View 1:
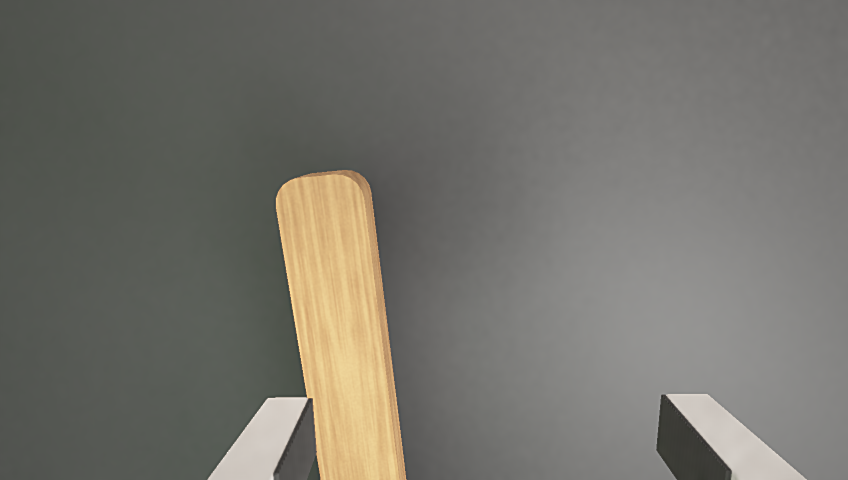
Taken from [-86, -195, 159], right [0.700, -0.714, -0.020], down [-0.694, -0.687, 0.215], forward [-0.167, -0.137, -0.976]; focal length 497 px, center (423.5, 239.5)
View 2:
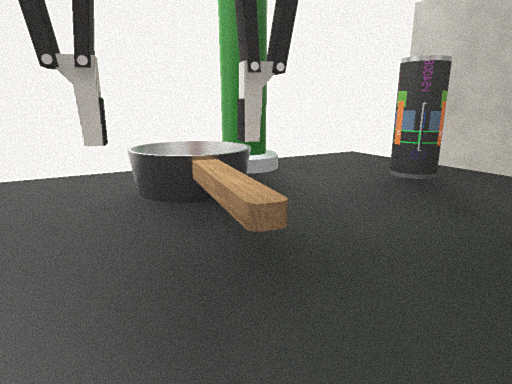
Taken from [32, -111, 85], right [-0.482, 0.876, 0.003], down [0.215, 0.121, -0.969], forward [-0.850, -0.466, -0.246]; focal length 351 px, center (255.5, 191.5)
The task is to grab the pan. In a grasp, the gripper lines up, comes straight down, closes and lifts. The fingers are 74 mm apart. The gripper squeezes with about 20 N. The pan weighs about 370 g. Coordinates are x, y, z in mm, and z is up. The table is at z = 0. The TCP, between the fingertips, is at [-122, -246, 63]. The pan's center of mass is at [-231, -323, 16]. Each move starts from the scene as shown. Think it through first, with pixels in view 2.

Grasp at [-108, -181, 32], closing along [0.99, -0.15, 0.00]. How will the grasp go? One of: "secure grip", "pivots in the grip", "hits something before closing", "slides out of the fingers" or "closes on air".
Open fingertips: [211, 241] and [306, 200]
Their height above the table: 32 mm
Way in: clear.
The fingers overlap it by 6 mm from their tips.
They meet a corner or a slope.
That's too steep for friction to hold.
Answer: slides out of the fingers

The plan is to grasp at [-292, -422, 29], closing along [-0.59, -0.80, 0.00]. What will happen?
Open fingertips: [156, 145] and [167, 152]
Their height above the table: 29 mm
Way in: a finger hits the pan at [173, 141].
Answer: A finger hits the pan on the way in.

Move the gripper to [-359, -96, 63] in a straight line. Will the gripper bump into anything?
Path of the gripper's tip: [177, 142] to [469, 127]
Height above the table: 63 mm to 63 mm
Nothing is in the way.
Answer: No
